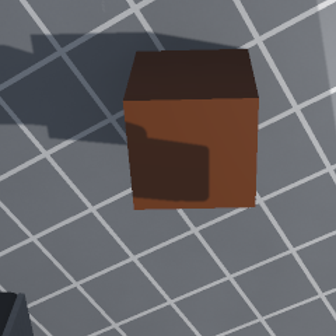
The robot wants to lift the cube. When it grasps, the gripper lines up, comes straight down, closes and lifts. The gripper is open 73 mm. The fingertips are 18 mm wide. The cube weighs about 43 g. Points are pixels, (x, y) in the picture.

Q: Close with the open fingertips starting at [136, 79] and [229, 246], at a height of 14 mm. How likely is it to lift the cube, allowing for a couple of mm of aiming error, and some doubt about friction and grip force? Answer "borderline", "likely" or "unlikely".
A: unlikely
